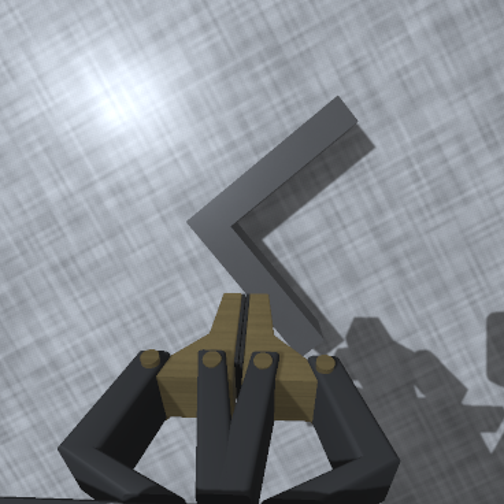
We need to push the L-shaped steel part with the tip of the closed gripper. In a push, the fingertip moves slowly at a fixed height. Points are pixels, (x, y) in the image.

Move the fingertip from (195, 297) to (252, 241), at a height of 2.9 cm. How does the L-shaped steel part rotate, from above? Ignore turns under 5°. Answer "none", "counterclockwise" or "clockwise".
none
